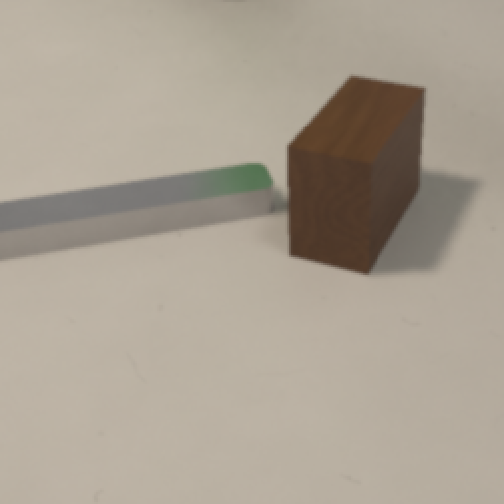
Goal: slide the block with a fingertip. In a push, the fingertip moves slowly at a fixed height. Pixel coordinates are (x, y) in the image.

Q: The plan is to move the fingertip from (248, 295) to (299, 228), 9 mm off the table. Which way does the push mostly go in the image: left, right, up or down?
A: up

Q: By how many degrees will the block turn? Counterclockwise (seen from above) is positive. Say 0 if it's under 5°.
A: -10
